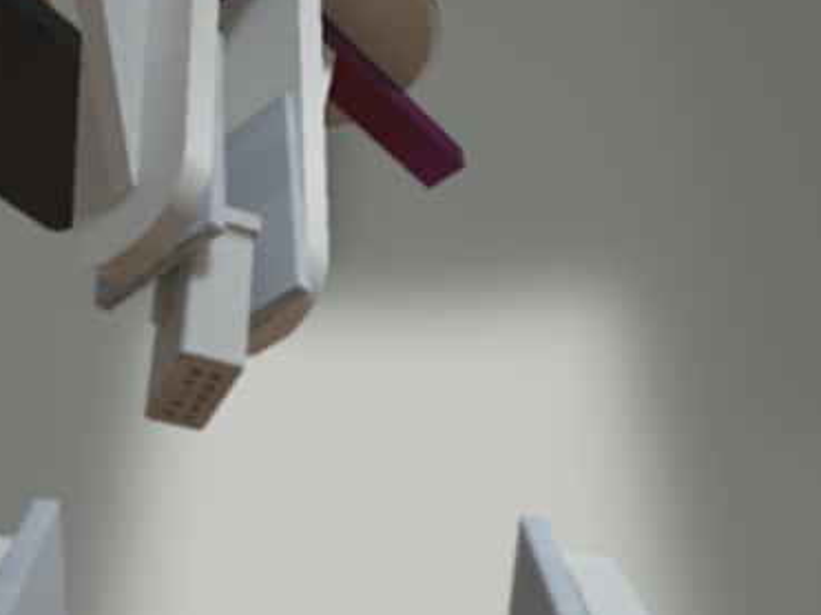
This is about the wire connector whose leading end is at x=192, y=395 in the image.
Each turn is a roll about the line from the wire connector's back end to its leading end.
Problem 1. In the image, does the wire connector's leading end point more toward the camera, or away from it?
Toward
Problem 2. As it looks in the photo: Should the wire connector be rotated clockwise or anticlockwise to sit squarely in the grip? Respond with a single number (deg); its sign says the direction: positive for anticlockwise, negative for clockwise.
-26
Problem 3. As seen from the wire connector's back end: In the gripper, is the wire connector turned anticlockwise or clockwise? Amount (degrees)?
26° clockwise
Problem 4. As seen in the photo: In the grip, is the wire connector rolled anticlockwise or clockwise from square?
Anticlockwise
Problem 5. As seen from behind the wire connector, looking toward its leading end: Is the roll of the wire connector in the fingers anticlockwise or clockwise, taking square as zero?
Clockwise
